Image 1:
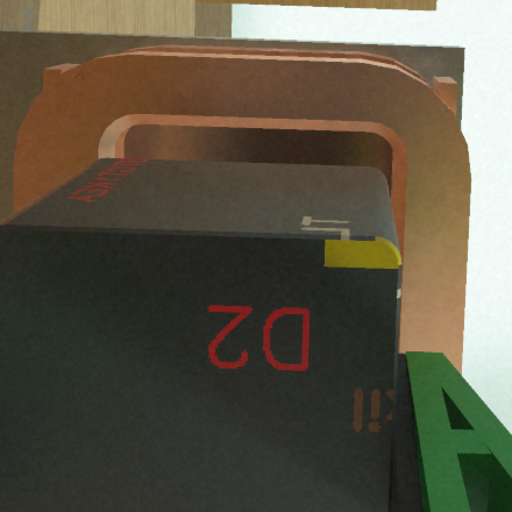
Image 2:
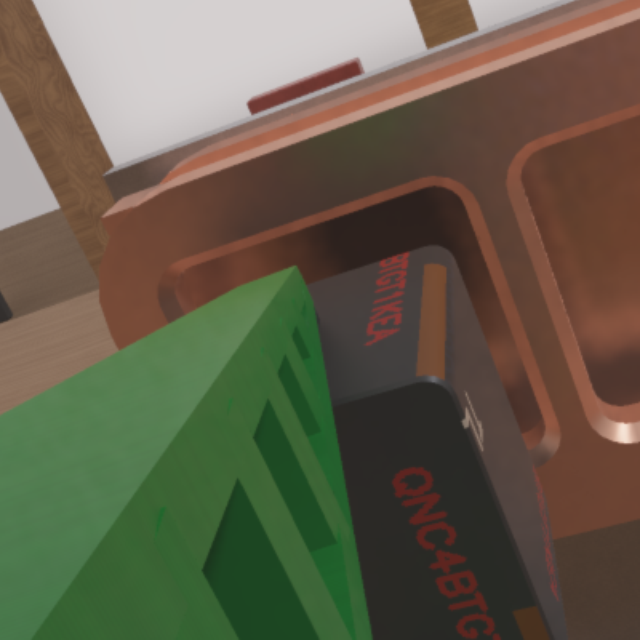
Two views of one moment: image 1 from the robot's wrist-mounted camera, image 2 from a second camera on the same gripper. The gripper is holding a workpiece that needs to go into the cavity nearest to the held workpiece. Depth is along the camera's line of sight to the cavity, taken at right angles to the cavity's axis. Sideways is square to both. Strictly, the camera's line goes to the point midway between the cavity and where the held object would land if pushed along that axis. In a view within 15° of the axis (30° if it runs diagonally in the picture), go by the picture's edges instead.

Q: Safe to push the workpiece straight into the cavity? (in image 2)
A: Yes. It's lined up and straight, so push it straight in.
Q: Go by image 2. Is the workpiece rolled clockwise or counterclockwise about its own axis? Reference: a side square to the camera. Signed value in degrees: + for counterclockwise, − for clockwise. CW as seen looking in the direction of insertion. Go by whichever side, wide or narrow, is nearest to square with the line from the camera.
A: 31
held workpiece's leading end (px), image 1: x=235, y=306
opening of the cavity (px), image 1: x=250, y=268
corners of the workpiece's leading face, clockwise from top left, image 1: x=86, y=156, x=388, y=166, x=377, y=450, x=86, y=443
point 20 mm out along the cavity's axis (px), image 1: x=230, y=322
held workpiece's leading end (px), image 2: x=350, y=426
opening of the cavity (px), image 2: x=360, y=367
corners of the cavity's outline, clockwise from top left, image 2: x=160, y=280, x=454, y=181, x=554, y=452, x=281, y=523
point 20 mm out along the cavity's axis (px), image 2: x=344, y=447
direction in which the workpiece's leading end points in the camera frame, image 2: [0.10, -0.34, 0.93]
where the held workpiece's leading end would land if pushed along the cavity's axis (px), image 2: x=361, y=368
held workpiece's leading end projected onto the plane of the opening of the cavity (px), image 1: x=249, y=268
